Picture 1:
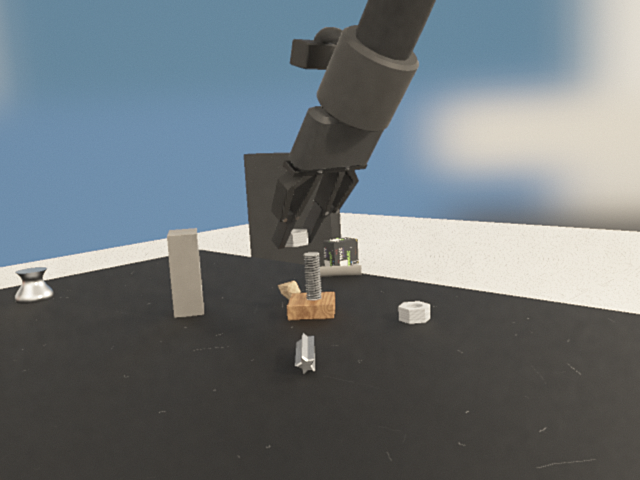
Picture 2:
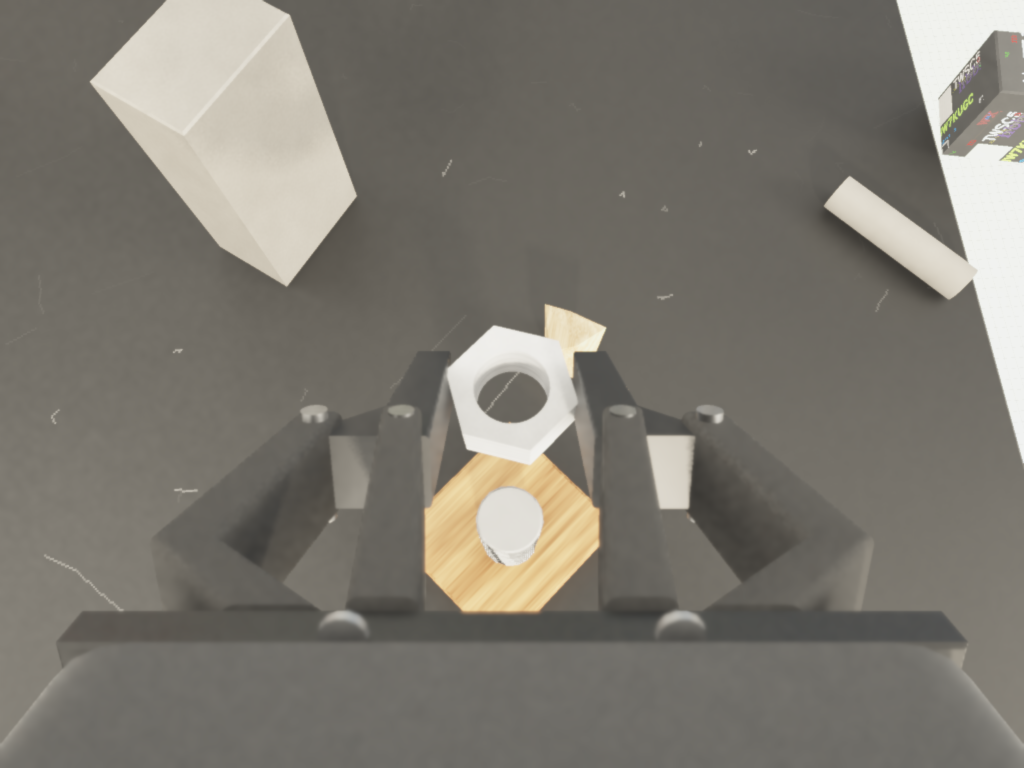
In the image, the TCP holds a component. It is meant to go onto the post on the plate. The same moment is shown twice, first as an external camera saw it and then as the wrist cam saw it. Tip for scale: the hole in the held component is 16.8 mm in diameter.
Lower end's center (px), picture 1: [295, 244]
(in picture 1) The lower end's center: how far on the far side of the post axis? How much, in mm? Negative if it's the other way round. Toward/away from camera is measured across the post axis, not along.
20.2
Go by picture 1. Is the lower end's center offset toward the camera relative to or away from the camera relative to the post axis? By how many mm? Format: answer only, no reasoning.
Away, 20.2 mm
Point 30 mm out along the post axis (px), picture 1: [309, 223]
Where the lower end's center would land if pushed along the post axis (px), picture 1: [295, 251]
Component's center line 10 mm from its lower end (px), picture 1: [294, 234]
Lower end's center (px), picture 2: [512, 405]
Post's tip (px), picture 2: [509, 519]
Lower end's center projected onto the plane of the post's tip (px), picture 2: [512, 412]
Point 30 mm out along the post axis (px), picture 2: [509, 500]
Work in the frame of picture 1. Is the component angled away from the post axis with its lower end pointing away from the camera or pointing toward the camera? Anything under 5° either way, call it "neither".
neither
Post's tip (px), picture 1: [311, 253]
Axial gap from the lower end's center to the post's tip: 6.7 mm
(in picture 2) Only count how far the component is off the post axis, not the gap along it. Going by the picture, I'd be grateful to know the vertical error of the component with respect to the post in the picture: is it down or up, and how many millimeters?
Up, 25.6 mm
